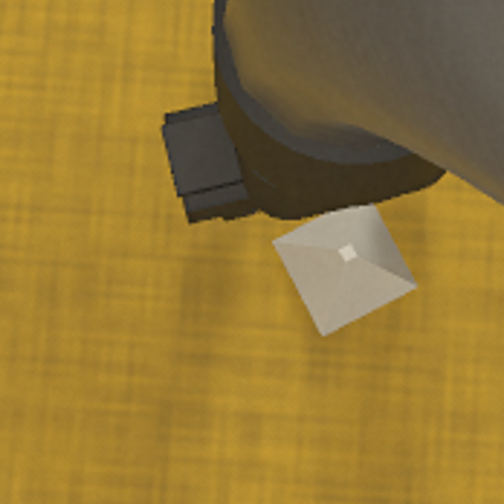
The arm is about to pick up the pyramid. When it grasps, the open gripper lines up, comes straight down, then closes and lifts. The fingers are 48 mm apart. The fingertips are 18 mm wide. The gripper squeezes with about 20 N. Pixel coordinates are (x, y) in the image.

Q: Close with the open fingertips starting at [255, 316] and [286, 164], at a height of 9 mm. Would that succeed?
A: No.
